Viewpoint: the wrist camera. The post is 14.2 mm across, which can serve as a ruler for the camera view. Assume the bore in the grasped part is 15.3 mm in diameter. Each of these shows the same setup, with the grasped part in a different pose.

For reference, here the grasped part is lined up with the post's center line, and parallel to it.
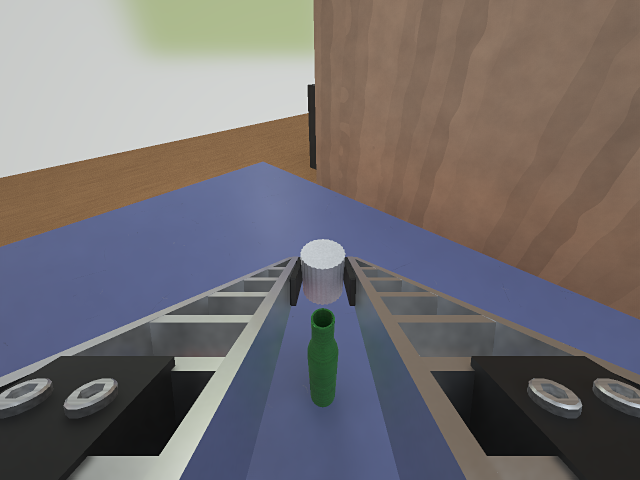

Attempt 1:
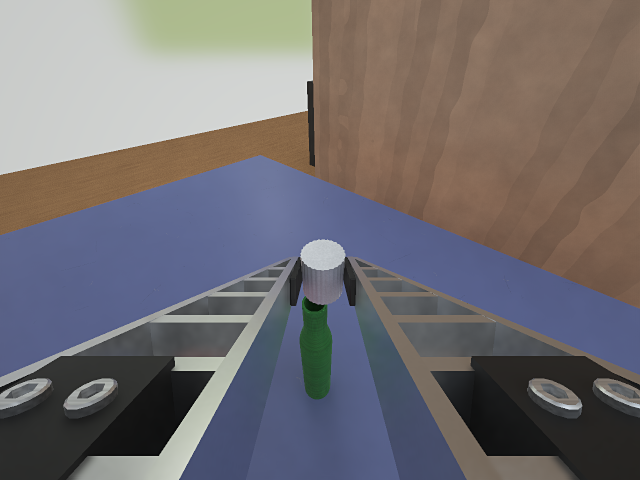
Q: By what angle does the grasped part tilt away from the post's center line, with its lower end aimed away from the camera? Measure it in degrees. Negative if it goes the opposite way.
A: 1

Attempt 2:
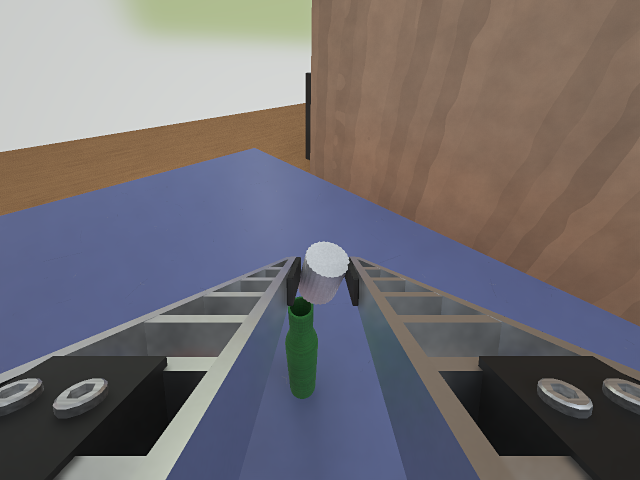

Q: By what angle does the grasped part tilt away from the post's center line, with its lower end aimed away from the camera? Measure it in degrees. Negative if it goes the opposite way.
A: 7

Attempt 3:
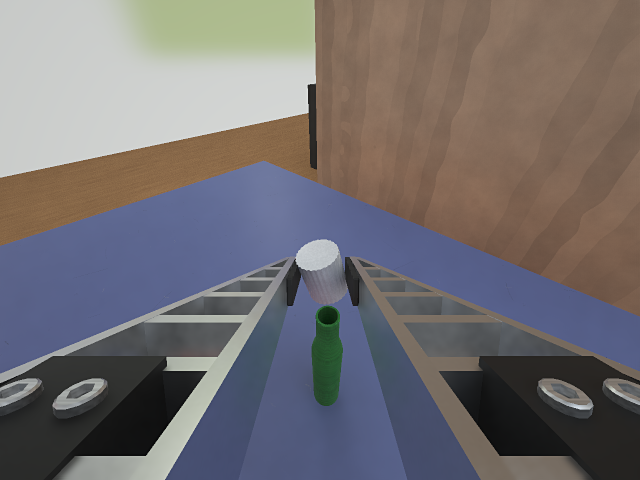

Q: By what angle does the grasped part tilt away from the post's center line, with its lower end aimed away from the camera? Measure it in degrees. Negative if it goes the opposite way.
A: 1

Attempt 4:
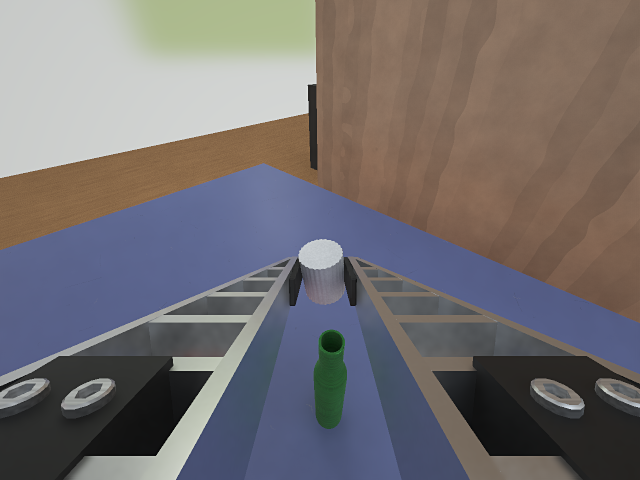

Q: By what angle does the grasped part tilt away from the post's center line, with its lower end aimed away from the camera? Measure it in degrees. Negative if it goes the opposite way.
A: 0

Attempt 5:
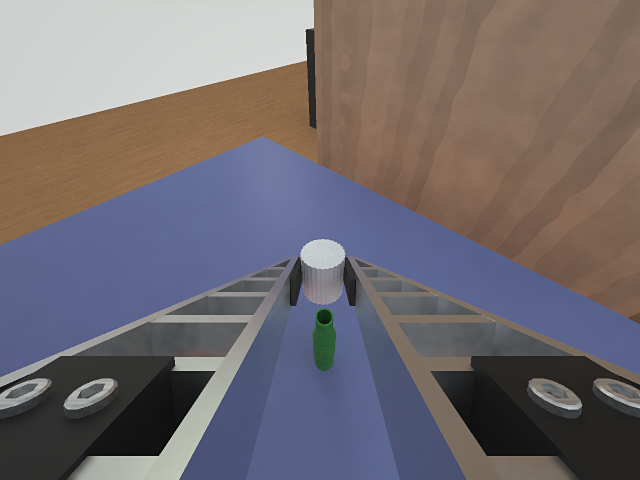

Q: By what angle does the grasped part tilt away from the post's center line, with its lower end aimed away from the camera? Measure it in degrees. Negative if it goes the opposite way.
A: -10

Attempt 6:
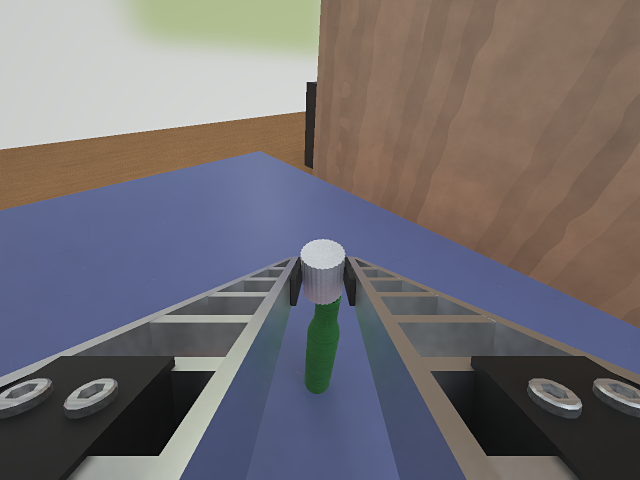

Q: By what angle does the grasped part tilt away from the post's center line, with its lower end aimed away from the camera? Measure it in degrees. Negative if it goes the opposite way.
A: 1

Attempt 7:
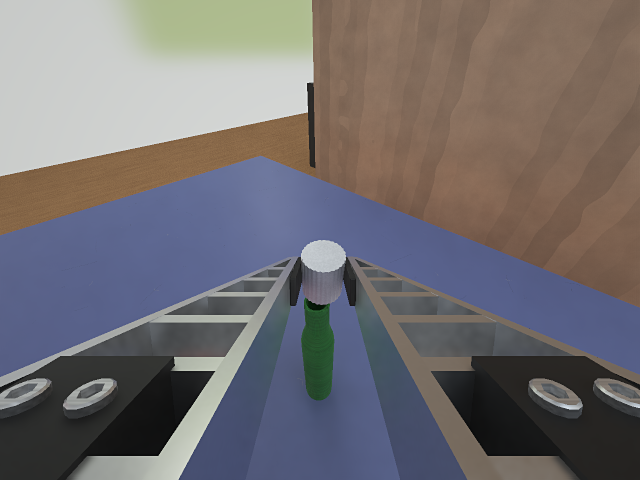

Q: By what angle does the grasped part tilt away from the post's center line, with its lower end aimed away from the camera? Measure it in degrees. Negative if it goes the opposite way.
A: 4
